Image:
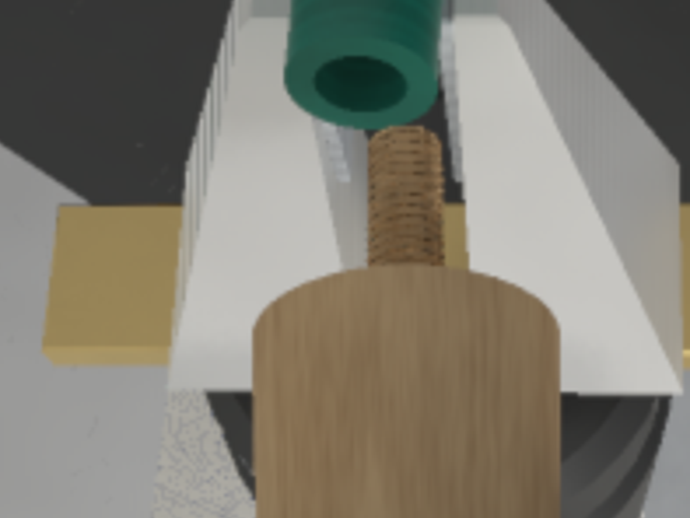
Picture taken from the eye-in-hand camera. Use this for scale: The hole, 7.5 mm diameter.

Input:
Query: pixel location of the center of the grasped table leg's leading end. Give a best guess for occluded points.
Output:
[404, 145]
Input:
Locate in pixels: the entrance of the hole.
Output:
[360, 85]
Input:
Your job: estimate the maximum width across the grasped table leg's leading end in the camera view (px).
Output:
73 px
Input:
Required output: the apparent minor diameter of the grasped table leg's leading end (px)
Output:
43 px
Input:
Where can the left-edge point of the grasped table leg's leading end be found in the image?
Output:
[367, 144]
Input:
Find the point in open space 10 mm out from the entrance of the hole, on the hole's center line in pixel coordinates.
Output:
[352, 192]
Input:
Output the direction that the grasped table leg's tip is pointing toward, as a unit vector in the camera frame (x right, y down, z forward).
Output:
[-0.02, -0.91, 0.42]
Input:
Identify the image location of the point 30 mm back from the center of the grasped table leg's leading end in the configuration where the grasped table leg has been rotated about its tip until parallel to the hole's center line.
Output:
[383, 502]
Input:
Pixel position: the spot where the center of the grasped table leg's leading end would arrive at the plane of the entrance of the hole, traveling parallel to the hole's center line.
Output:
[407, 94]
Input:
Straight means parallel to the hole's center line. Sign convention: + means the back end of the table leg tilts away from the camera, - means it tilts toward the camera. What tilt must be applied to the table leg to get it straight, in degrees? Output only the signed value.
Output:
+2
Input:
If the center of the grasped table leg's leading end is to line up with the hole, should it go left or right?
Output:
left
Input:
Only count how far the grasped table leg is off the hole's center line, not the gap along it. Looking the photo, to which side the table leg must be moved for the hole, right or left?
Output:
Left
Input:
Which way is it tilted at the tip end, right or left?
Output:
left
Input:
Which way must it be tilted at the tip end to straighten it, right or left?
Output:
right
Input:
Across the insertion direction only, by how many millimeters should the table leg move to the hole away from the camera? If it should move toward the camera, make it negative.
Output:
-1 mm
